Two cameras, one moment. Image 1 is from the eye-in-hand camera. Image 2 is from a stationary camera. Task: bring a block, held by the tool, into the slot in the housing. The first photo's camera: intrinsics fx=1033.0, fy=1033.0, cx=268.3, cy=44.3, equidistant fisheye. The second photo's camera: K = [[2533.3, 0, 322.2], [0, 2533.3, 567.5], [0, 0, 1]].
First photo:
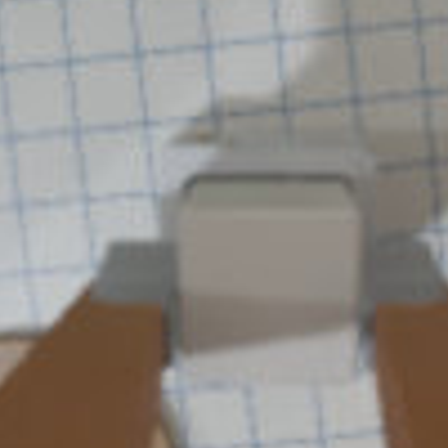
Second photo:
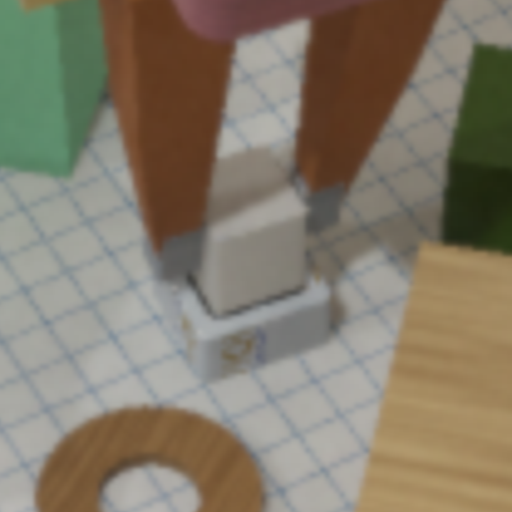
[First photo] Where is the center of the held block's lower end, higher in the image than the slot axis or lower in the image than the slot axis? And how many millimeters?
0 mm
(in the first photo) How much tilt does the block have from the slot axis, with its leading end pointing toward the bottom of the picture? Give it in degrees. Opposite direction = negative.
0
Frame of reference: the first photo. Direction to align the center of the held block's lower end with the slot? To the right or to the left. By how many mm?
0 mm
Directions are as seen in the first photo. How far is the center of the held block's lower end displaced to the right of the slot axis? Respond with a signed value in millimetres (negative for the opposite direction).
0
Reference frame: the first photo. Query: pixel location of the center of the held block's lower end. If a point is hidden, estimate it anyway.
(269, 256)
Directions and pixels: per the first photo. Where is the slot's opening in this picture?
(267, 255)
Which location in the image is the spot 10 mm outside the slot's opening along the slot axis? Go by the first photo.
(266, 271)
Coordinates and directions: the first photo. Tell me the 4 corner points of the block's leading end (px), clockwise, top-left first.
(195, 184), (342, 184), (341, 325), (196, 325)
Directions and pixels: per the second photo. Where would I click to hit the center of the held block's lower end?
(241, 267)
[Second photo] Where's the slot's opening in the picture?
(240, 267)
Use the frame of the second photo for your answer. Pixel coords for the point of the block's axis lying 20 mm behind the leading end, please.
(240, 203)
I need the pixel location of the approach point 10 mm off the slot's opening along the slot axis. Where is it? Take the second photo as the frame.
(239, 236)
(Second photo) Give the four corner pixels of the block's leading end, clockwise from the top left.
(179, 248), (265, 220), (303, 286), (216, 315)
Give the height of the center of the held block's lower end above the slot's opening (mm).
0 mm
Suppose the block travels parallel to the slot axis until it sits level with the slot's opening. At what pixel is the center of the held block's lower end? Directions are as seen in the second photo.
(241, 267)
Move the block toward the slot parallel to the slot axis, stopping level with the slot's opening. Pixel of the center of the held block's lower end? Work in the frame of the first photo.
(269, 256)
